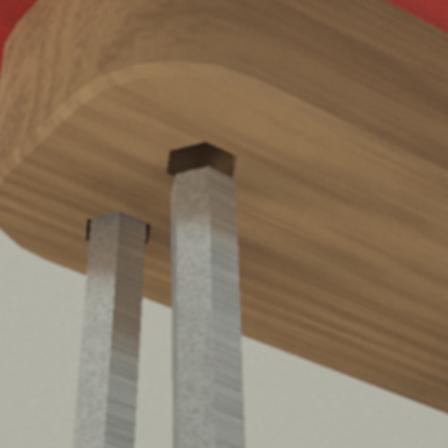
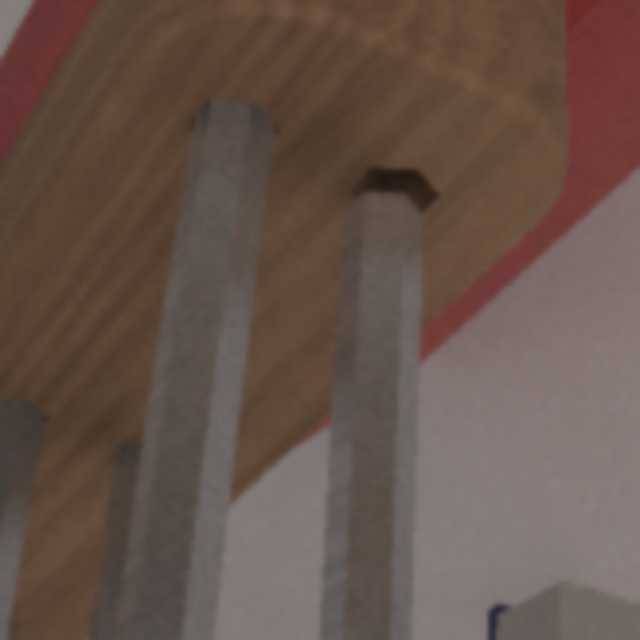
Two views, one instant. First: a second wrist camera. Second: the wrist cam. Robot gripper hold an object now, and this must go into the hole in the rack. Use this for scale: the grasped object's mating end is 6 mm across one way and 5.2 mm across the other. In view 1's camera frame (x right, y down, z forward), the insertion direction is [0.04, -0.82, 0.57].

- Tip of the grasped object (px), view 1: (202, 183)
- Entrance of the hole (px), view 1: (201, 164)
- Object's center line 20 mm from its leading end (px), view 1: (207, 385)
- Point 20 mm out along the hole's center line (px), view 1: (195, 365)
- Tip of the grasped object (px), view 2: (383, 210)
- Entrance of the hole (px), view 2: (394, 193)
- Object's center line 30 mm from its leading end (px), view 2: (367, 579)
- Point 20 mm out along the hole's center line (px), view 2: (379, 420)
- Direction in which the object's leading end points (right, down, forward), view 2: [0.00, -0.81, 0.59]
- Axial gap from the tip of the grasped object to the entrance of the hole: 1.5 mm
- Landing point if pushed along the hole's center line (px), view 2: (384, 194)
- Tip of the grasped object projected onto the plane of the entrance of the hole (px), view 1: (203, 169)
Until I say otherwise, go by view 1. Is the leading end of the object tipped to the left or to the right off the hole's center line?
Left
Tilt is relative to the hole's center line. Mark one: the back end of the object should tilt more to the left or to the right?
left
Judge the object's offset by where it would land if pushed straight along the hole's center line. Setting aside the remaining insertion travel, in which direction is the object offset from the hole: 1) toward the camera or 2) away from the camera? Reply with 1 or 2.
2
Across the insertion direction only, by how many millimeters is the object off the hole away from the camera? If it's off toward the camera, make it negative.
+0.8 mm
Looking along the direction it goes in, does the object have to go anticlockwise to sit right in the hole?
Yes
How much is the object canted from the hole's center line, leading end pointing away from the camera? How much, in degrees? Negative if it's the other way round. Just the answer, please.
1
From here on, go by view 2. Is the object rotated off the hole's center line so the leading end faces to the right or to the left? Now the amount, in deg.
Left, 1°
